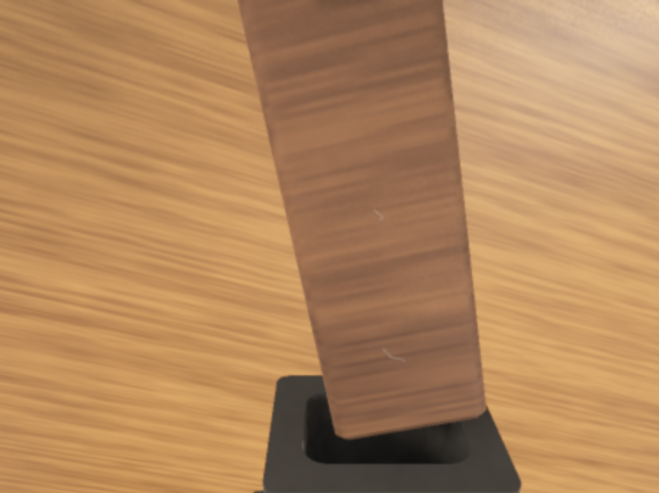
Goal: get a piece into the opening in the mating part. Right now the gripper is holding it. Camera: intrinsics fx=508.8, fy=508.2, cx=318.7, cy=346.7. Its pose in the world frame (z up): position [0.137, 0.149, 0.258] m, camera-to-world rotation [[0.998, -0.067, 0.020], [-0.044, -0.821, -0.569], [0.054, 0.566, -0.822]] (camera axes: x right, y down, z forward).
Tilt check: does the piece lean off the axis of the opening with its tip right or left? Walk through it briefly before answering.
Tip at (405, 408)
30 mm back along its center line: (367, 181)
If it were straight, that would be at (428, 182)
The difference has a component of 61.5 px left
At about 9.11 px/mm, that's 61.5 / 9.11 = 6.8 mm
Its back end leans asin(6.8 / 30) = 13° that way, so its tip points right
So: Right
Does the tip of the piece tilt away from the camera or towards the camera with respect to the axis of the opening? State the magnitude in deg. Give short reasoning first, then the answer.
If it were straight, the piece would be seen about 53° from end-on
It's seen about 62° from end-on
Its back end leans 62 - 53 = 9° away from the camera, so its tip points towards the camera
So: Towards, 9°
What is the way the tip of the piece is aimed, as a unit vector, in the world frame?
[0.15, -0.96, 0.25]
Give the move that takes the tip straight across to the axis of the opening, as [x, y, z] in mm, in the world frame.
[-2.9, 0.1, -0.4]
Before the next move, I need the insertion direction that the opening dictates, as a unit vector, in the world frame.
[-0.04, -1.00, 0.07]
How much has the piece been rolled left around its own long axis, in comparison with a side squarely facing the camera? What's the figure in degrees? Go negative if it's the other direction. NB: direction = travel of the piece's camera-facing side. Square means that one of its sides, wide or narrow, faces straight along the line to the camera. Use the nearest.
-3
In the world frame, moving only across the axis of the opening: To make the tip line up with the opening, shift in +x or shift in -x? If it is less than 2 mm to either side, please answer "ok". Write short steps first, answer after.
Move right ≈ -2.9 mm, along [0.97, -0.02, 0.23]
Move away from the camera ≈ -0.3 mm, along [0.23, -0.07, -0.97]
x: -2.9 × 0.97 + -0.3 × 0.23 = -2.9 mm
So: -x
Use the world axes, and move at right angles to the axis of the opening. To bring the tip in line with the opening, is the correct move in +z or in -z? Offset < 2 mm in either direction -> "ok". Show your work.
Move right ≈ -2.9 mm, along [0.97, -0.02, 0.23]
Move away from the camera ≈ -0.3 mm, along [0.23, -0.07, -0.97]
z: -2.9 × 0.23 + -0.3 × -0.97 = -0.4 mm
So: ok
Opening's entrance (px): (382, 424)
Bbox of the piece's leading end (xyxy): [342, 380, 481, 440]
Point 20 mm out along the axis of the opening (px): (392, 293)
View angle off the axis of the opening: 51°
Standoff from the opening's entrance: 3.0 mm
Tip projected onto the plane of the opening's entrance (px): (404, 425)
